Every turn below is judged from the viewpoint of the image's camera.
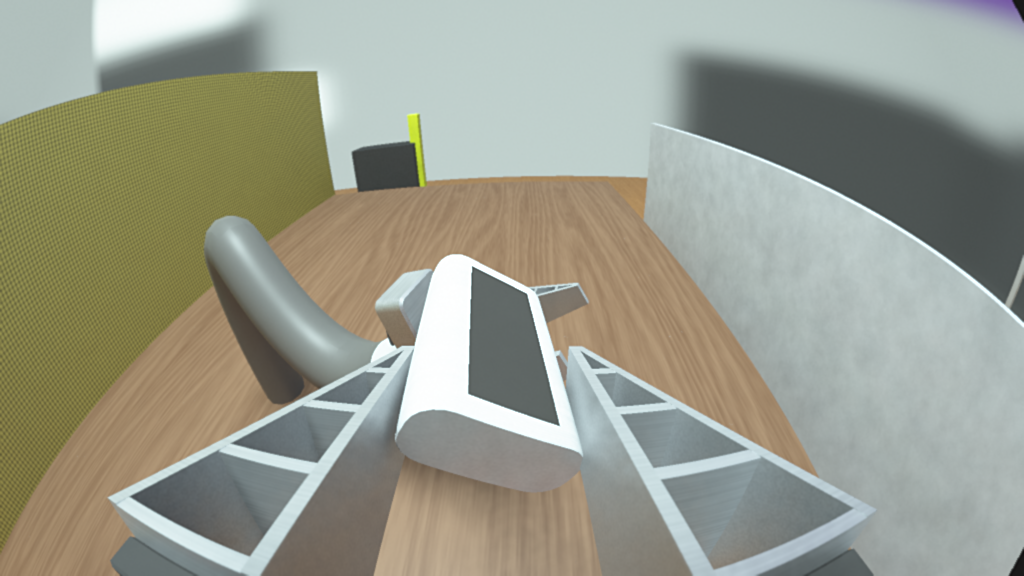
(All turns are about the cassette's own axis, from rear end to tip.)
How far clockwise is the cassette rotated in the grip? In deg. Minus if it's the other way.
30.3
